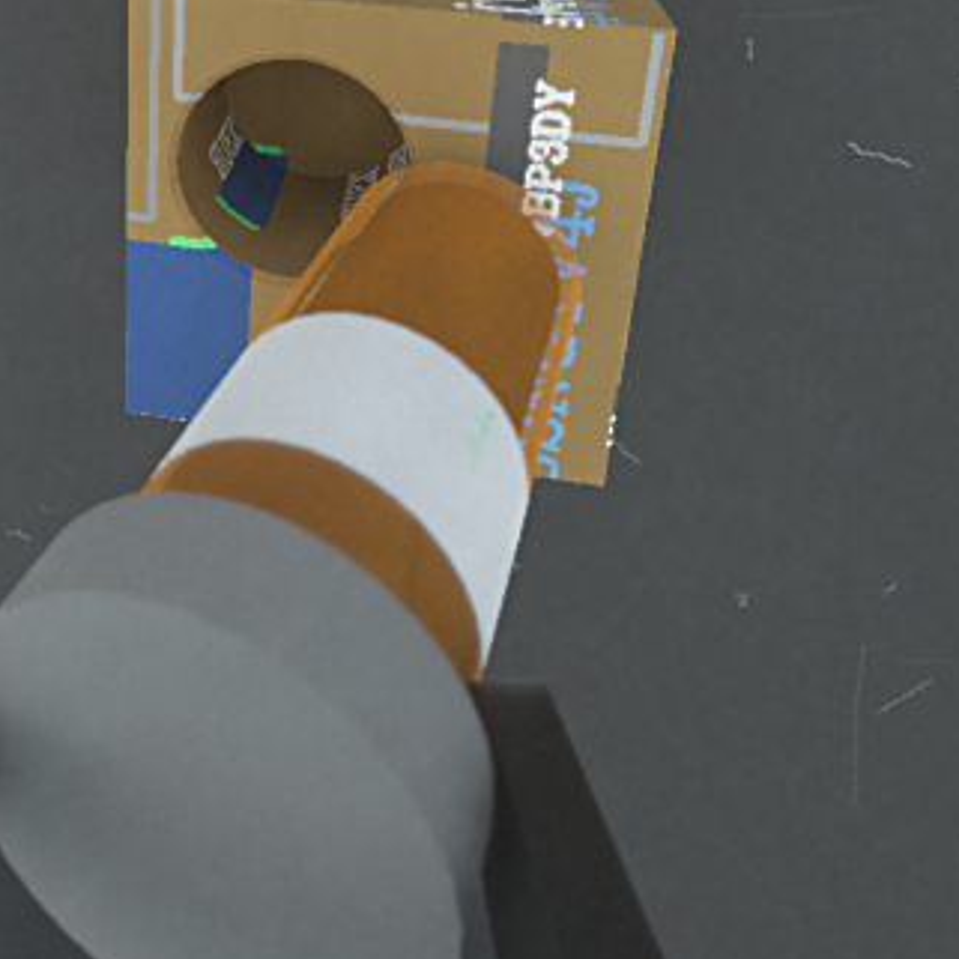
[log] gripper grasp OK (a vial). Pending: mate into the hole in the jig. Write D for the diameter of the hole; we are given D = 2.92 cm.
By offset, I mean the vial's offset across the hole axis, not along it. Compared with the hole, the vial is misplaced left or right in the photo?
Right
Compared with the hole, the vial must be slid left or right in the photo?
Left
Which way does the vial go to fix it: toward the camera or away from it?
Toward the camera, 6.4 mm.
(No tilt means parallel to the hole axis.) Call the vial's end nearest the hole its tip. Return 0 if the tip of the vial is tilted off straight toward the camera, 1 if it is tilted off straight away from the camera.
0
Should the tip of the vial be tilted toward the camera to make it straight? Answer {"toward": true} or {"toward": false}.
{"toward": false}
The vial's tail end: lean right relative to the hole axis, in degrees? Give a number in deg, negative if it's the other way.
-13
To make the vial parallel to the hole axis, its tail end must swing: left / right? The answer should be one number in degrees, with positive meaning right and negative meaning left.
13
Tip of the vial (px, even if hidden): [458, 268]
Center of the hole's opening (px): [290, 174]
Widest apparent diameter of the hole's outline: 239 px
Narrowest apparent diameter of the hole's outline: 215 px
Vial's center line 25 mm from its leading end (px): [400, 386]
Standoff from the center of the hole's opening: 4.1 mm
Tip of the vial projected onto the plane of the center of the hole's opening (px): [458, 252]
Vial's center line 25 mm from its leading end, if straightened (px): [459, 394]
